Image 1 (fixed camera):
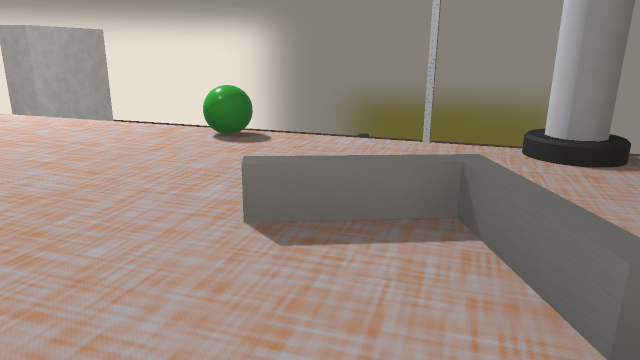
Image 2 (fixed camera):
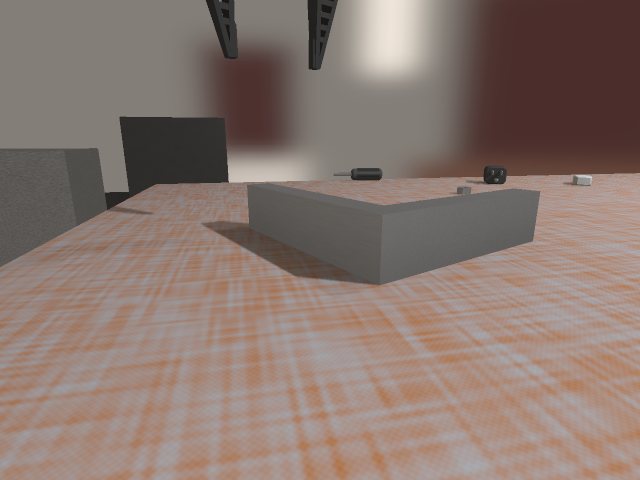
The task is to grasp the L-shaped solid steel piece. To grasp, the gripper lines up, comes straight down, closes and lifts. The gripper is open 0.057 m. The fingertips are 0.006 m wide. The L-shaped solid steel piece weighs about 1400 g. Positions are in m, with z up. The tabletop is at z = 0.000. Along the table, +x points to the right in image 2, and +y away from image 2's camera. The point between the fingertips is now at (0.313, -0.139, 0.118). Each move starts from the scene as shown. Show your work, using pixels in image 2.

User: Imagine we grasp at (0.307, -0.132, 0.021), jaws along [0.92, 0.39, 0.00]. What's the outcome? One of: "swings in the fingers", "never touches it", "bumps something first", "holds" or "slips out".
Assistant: Open fingertips: (235, 207) and (308, 202)
Their height above the table: 0.021 m
Way in: clear.
The fingers overlap it by 0.014 m from their tips.
Width at the pads: 0.019 m
Once gripped, the pads press on it about 10° from head-on.
Weight: about 1400 g
Center of mass: (380, 223), 0.088 m horizontally from the middle of where it's gripped
That's more twist than the pads can resist.
Answer: swings in the fingers

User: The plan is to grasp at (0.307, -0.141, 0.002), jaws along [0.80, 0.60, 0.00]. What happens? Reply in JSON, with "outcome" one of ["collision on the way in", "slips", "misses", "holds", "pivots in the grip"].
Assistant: Open fingertips: (236, 238) and (303, 227)
Their height above the table: 0.002 m
Way in: clear.
The fingers overlap it by 0.033 m from their tips.
Width at the pads: 0.018 m
Once gripped, the pads press on it head-on.
Weight: about 1400 g
Center of mass: (380, 223), 0.081 m horizontally from the middle of where it's gripped
That's more twist than the pads can resist.
Answer: {"outcome": "pivots in the grip"}

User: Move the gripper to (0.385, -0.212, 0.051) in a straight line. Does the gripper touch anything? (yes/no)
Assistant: Path of the gripper's tip: (276, 63) to (400, 174)
Height above the table: 0.118 m to 0.051 m
Nothing is in the way.
Answer: no
